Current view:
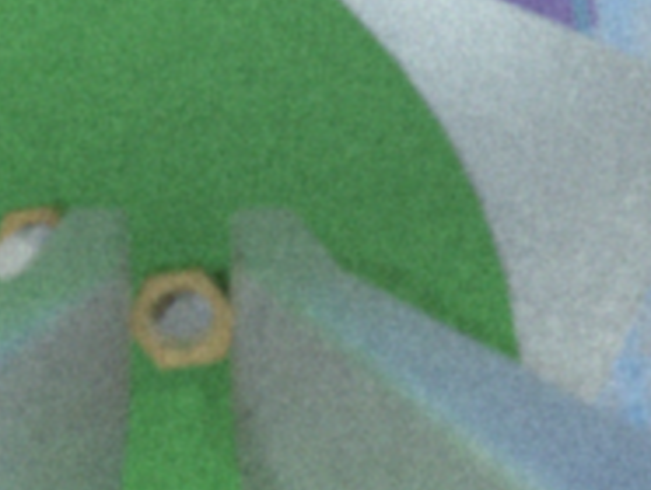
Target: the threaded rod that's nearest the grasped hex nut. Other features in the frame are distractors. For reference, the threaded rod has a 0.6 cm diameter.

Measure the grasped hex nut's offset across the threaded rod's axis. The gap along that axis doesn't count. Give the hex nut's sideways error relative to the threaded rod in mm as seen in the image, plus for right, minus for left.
+1 mm

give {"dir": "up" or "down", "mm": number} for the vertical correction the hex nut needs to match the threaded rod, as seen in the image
{"dir": "down", "mm": 4}

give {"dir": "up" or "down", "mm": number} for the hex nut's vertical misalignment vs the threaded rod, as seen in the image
{"dir": "up", "mm": 4}

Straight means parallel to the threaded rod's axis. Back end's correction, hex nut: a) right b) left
b

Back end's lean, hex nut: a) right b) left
a

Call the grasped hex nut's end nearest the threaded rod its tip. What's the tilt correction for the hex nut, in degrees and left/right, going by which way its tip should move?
12° right
